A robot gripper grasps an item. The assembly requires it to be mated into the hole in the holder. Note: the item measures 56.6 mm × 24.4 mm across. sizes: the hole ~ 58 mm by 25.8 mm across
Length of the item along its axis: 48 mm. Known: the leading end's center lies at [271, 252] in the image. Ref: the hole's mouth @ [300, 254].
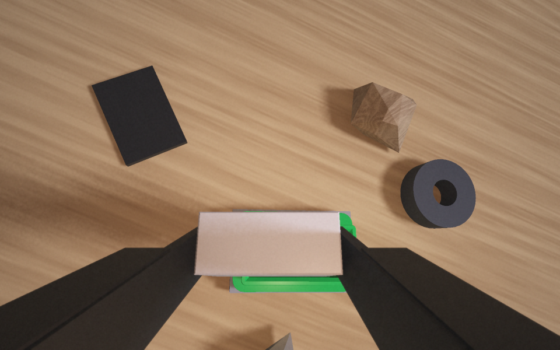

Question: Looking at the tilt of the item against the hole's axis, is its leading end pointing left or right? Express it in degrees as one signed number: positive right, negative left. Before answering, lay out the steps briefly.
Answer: Leading end at [271, 252]
30 mm back along its center line: [270, 246]
If it were straight, that would be at [276, 255]
The difference has a component of 6.2 px left
At about 2.26 px/mm, that's 6.2 / 2.26 = 2.7 mm
Its back end leans asin(2.7 / 30) = 5° that way, so its leading end points right
Answer: +5
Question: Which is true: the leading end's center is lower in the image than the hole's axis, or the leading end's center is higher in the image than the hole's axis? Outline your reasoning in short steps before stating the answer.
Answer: Leading end at [271, 252], hole at [300, 254]
Gap along the axis ≈ 11.5 mm
Pushed straight in, it lands at [270, 251]
Its miss has a component of 2.8 px up in the image
Scale that way ≈ 1.81 px/mm
Offset = 2.8 / 1.81 = 1.5 mm
Answer: Higher
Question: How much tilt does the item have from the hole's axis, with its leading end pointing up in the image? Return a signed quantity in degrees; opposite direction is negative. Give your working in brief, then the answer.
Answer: Leading end at [271, 252]
30 mm back along its center line: [270, 246]
If it were straight, that would be at [276, 255]
The difference has a component of 8.4 px up in the image
At about 2.32 px/mm, that's 8.4 / 2.32 = 3.6 mm
Its back end leans asin(3.6 / 30) = 7° that way, so its leading end points down in the image
Answer: -7
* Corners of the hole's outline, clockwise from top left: [250, 230], [349, 232], [350, 277], [248, 277]
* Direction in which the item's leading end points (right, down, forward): [0.00, 0.31, 0.95]
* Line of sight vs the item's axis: 5 degrees
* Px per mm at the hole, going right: 1.7
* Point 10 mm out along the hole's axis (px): [303, 255]
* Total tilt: 9 degrees
